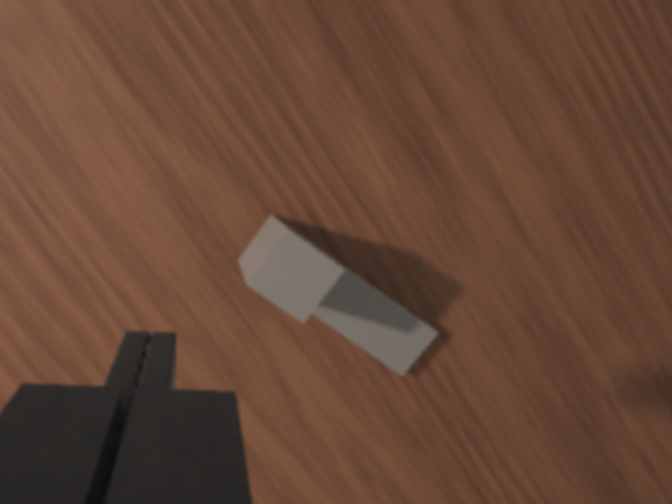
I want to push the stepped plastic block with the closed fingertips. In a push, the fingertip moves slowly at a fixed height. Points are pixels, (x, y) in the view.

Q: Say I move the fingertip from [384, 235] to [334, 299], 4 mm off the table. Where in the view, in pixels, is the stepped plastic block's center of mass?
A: [308, 278]

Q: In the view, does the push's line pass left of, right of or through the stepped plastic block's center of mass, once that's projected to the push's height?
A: Right of it

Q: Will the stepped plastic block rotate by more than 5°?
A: Yes
